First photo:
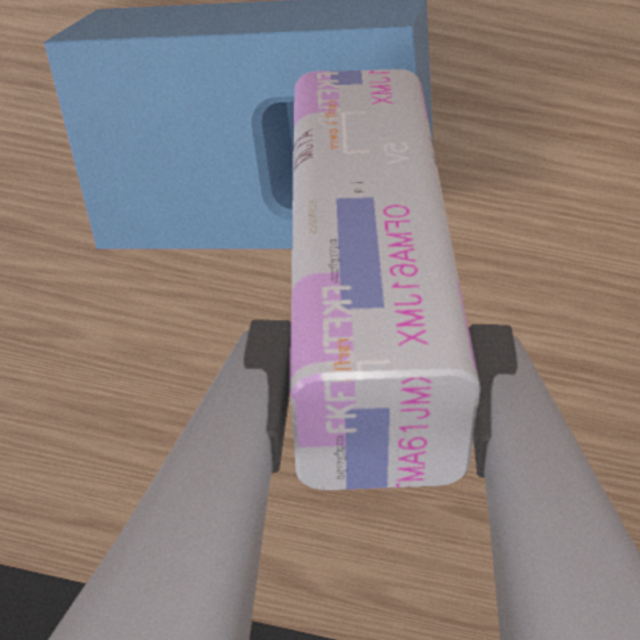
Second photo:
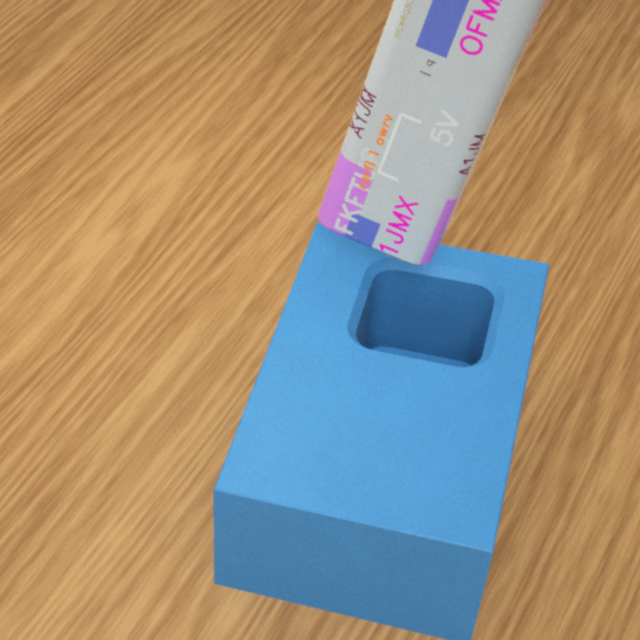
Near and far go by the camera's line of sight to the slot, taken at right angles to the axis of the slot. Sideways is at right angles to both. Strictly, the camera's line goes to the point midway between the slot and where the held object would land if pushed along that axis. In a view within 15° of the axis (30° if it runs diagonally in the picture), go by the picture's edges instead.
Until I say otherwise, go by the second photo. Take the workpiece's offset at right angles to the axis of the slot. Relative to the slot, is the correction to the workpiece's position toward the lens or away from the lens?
Toward the lens
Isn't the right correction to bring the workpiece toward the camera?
Yes
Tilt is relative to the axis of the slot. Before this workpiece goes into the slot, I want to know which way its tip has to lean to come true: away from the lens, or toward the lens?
Away from the lens
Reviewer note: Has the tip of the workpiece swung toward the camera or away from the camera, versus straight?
The tip has swung 9° toward the camera.
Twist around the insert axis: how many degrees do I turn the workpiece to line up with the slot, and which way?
5°, counterclockwise
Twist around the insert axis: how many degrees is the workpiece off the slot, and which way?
5°, clockwise
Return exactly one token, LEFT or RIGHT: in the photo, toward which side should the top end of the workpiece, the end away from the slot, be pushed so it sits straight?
LEFT
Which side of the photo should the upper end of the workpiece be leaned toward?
The left.
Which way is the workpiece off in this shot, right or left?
It's off to the left.
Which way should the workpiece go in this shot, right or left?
It should go right.
